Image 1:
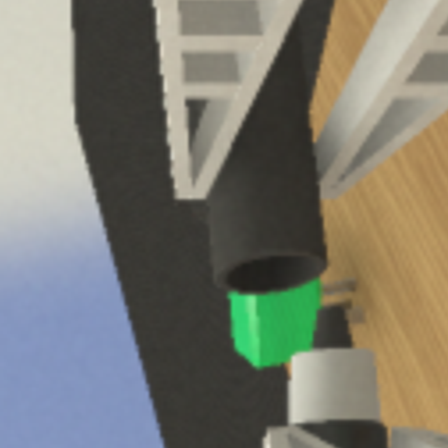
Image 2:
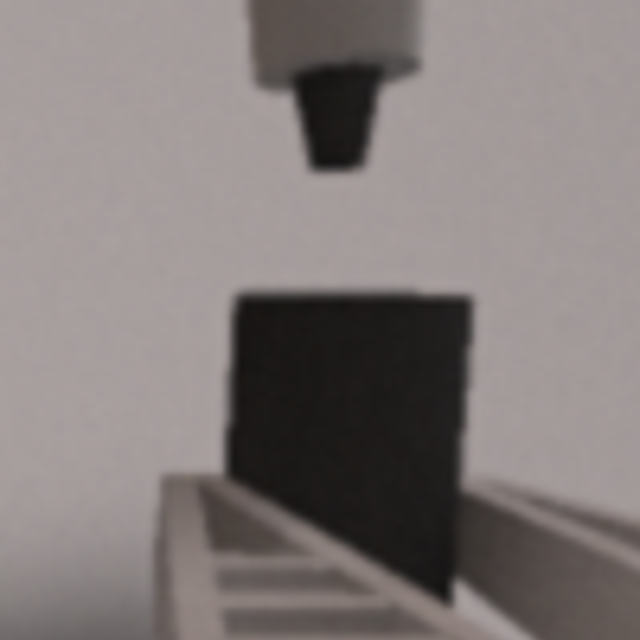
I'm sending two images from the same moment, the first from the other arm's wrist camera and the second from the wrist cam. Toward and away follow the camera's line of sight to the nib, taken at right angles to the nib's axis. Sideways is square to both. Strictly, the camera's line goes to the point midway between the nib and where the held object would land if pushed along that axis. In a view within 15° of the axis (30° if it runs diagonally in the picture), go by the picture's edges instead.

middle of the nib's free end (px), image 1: [331, 309]
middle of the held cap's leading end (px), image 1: [270, 274]
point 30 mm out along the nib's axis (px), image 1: [323, 78]
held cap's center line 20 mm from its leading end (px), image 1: [256, 141]
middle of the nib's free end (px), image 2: [337, 167]
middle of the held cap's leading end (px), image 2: [351, 294]
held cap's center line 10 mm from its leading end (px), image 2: [341, 445]
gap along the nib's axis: 7 mm
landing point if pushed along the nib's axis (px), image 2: [350, 196]
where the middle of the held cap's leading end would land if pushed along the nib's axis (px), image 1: [271, 322]
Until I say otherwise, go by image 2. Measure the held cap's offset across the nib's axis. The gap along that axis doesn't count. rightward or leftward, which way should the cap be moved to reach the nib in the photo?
leftward
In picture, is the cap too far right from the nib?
Yes
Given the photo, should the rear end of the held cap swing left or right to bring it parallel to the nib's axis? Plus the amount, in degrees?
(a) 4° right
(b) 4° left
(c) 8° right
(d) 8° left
a
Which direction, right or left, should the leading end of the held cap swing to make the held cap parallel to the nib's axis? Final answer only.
left
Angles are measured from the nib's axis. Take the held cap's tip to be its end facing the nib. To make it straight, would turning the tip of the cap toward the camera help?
No
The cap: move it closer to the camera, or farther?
Closer
